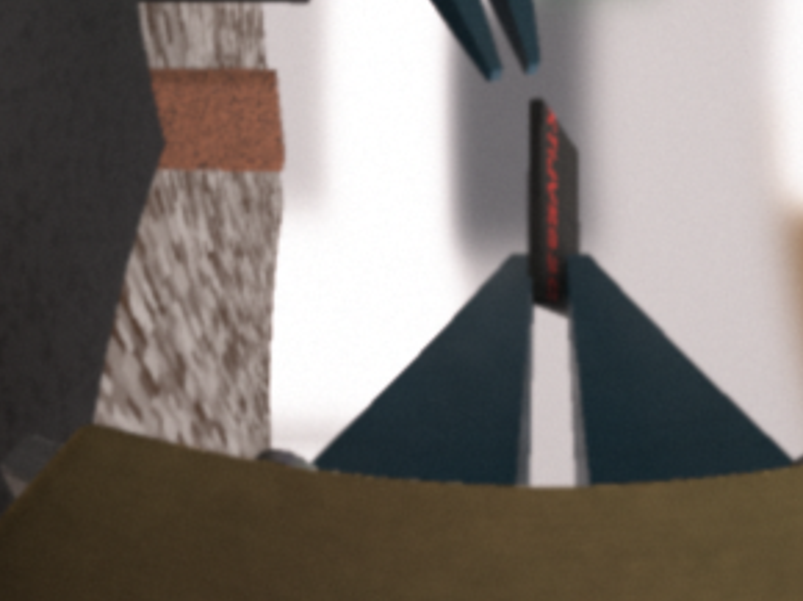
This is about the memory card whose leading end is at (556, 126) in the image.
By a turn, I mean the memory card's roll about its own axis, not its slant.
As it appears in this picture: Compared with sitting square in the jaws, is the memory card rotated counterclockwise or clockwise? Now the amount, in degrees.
Counterclockwise, 15.9°
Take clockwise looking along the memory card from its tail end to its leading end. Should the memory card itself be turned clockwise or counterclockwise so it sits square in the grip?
Clockwise
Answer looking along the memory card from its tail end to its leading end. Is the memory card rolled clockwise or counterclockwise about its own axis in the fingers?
Counterclockwise
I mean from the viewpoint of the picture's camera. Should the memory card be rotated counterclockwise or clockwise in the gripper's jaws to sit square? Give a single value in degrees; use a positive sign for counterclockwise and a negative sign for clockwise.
-15.9
